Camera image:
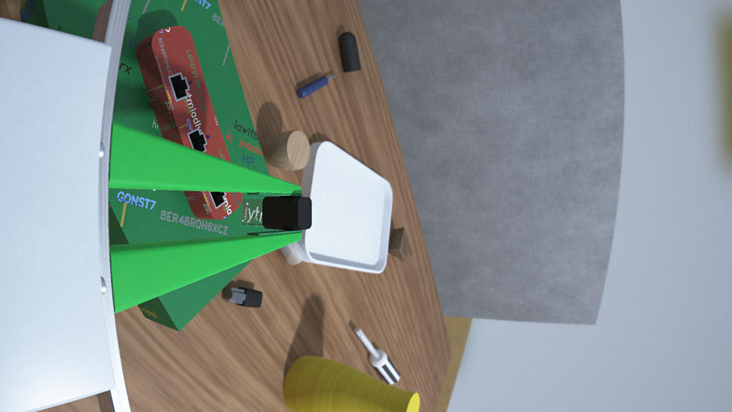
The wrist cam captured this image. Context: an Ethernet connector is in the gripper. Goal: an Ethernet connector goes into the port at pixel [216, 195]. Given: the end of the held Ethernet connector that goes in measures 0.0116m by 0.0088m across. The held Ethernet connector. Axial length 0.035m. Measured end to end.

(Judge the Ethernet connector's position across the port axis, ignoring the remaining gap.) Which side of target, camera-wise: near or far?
Near.
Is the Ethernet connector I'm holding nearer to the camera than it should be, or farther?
It's nearer than it should be.
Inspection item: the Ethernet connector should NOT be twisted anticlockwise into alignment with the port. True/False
False
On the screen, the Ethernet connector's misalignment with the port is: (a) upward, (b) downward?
(b) downward
